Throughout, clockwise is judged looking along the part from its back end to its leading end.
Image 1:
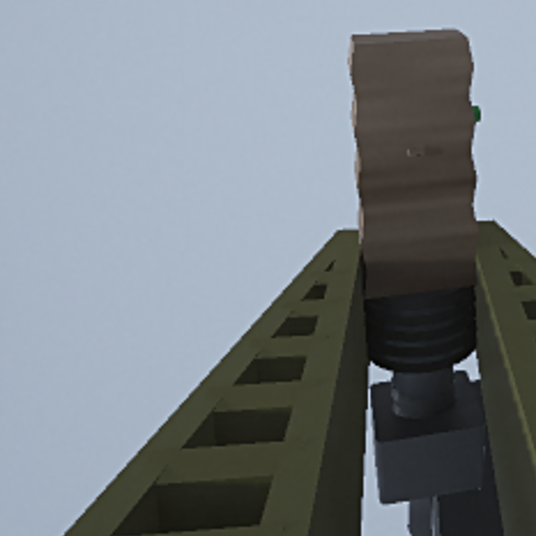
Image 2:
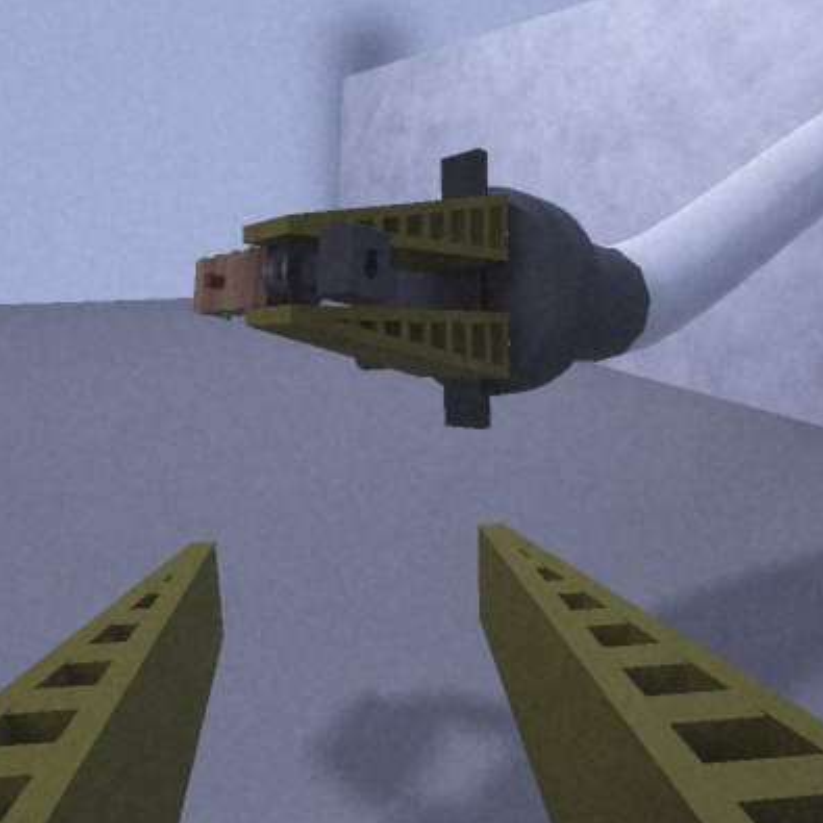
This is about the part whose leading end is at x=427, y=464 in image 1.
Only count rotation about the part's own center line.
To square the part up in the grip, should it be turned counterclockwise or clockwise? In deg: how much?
Clockwise, 6.8°
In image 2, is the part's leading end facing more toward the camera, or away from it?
Toward
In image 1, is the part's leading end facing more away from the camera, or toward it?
Away
